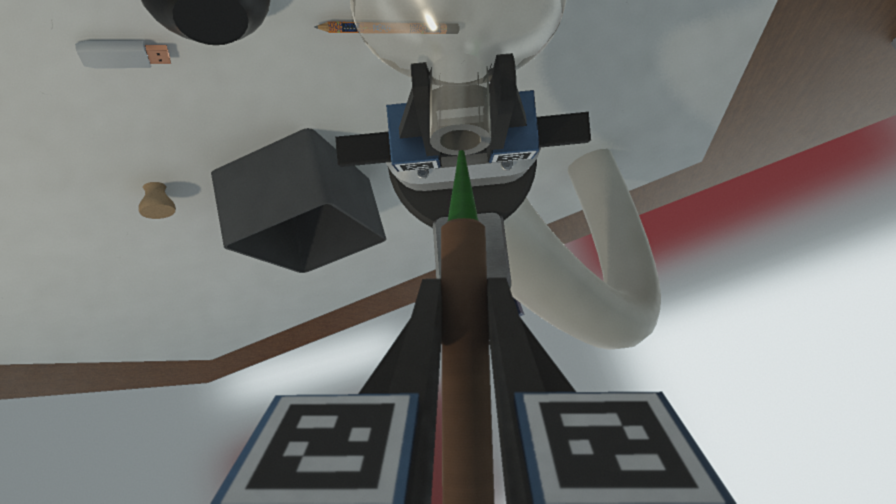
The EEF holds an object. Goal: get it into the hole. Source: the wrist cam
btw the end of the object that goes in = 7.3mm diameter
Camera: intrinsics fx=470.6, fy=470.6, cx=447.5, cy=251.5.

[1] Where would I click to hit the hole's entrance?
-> (460, 140)
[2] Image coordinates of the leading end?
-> (461, 151)
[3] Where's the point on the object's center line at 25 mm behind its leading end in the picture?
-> (463, 251)
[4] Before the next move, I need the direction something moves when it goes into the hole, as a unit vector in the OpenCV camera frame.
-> [-0.01, -0.96, 0.28]
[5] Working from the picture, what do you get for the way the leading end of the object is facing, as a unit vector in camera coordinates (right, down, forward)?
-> [-0.01, -0.96, 0.28]
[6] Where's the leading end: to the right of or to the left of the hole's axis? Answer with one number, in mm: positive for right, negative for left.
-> 0.3
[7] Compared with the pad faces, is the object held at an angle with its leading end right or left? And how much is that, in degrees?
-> 0 deg
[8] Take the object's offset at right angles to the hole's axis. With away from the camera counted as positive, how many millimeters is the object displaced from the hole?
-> -2.2 mm
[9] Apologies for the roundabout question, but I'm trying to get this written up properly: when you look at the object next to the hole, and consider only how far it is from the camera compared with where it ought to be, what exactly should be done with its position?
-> Move it farther from the camera
